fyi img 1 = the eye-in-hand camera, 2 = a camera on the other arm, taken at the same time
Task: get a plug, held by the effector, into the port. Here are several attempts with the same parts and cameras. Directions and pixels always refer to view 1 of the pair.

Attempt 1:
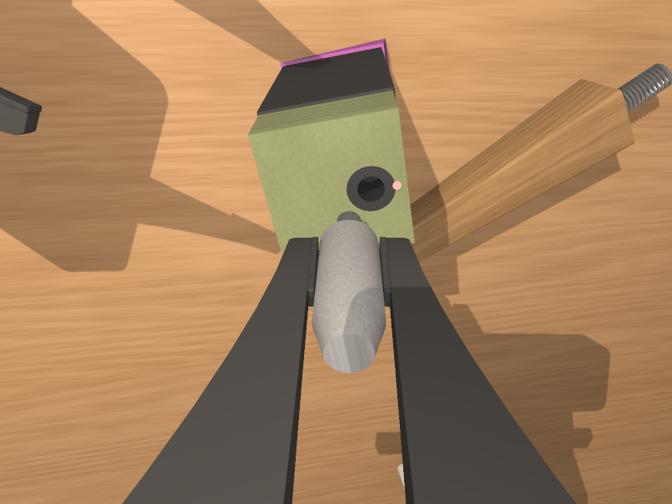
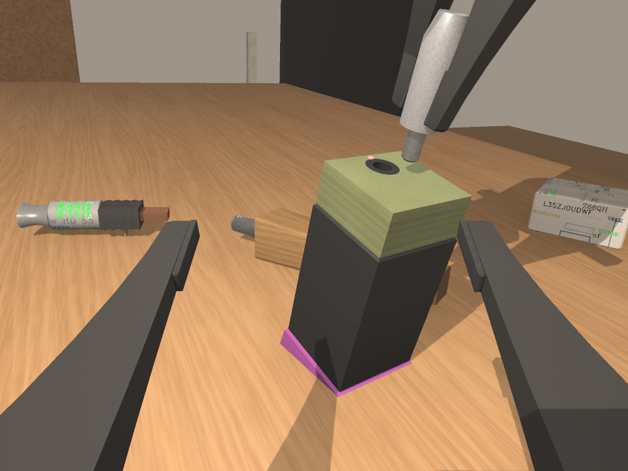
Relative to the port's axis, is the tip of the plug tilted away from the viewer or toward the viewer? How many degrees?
0°

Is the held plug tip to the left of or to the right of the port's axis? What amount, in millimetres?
Left, 5.2 mm
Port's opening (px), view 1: (371, 189)

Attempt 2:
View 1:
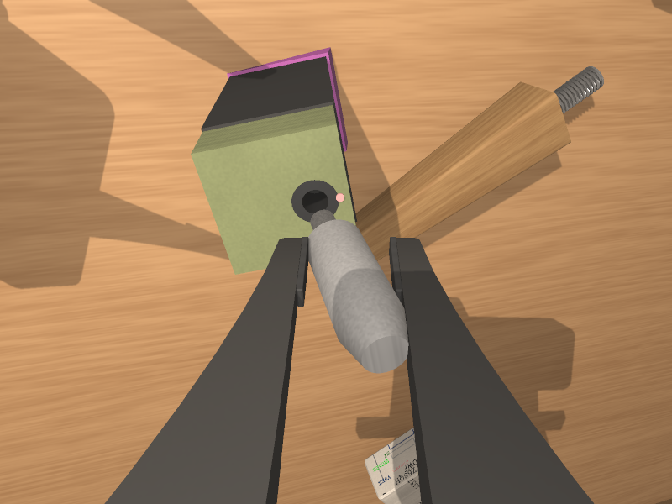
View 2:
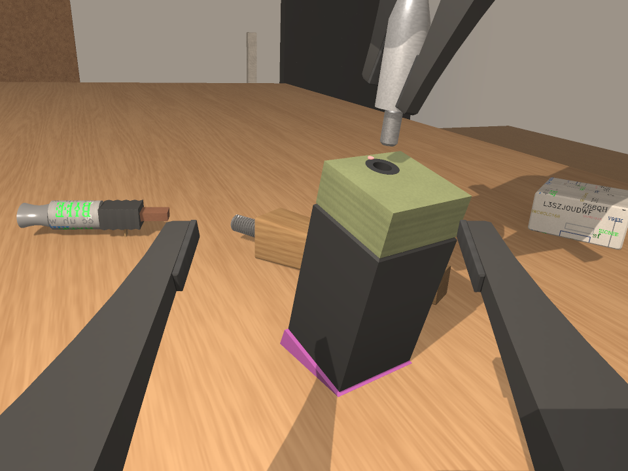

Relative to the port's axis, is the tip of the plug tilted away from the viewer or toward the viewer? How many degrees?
Toward, 2°

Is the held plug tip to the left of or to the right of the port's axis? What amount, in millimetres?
Right, 1.2 mm
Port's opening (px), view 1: (315, 201)

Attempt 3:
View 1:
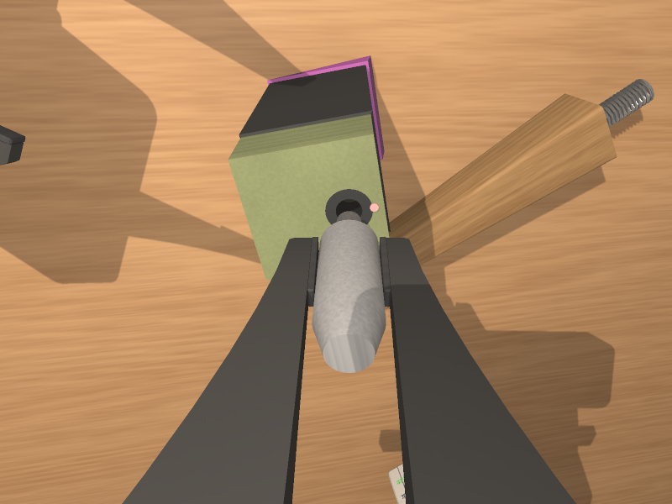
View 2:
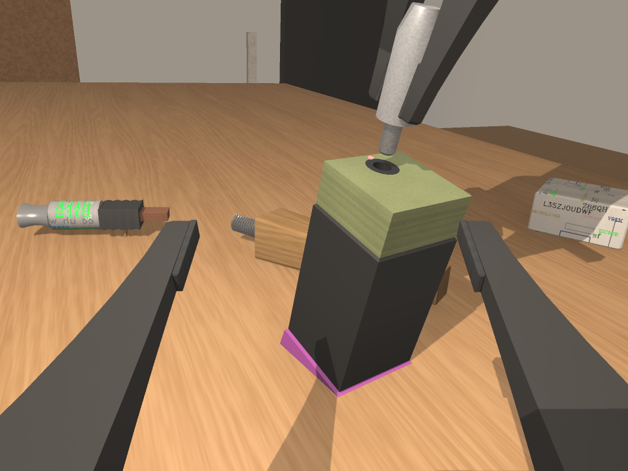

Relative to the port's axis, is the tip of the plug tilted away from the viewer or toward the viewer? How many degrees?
0°

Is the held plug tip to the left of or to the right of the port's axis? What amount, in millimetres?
0.0 mm
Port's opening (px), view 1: (349, 210)
